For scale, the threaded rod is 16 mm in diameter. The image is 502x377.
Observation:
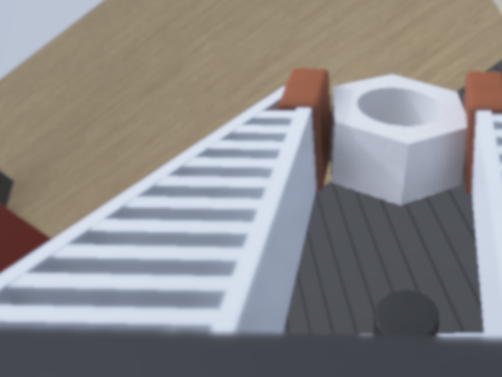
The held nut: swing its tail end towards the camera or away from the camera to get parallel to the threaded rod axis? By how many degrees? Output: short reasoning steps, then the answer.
Leading end at [393, 165]
10 mm back along its center line: [397, 122]
If it were straight, that would be at [395, 127]
The difference has a component of 6.2 px away from the camera
At about 3.2 px/mm, that's 6.2 / 3.2 = 1.9 mm
Its tail end leans asin(1.9 / 10) = 11° that way, so its leading end points towards the camera
Answer: 11° towards

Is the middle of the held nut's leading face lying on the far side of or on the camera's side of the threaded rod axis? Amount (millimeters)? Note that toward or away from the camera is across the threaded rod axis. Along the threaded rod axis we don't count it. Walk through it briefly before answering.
Leading end at [393, 165], threaded rod at [407, 314]
Gap along the axis ≈ 43.7 mm
Pushed straight on, it lands at [384, 298]
Its miss has a component of 14.6 px away from the camera
Scale that way ≈ 3.4 px/mm
Offset = 14.6 / 3.4 = 4.3 mm
Answer: 4.3 mm to the far side

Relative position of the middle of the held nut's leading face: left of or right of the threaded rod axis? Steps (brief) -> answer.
Leading end at [393, 165], threaded rod at [407, 314]
Gap along the axis ≈ 43.7 mm
Pushed straight on, it lands at [384, 298]
Its miss has a component of 24.0 px left
Scale that way ≈ 4.15 px/mm
Offset = 24.0 / 4.15 = 5.8 mm
Answer: Left

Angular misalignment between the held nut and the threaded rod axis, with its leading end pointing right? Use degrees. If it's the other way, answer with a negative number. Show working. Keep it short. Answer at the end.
Leading end at [393, 165]
10 mm back along its center line: [397, 122]
If it were straight, that would be at [395, 127]
The difference has a component of 1.8 px right
At about 5.07 px/mm, that's 1.8 / 5.07 = 0.4 mm
Its tail end leans asin(0.4 / 10) = 2° that way, so its leading end points left
Answer: -2

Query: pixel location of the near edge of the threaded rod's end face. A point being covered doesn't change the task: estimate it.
[405, 340]

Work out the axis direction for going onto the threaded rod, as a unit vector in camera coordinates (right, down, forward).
[-0.07, 0.76, 0.64]

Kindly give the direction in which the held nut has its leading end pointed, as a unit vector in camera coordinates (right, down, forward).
[-0.11, 0.87, 0.48]

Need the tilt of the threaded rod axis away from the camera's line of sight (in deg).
36

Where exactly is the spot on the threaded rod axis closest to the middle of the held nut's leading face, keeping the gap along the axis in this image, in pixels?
[420, 181]
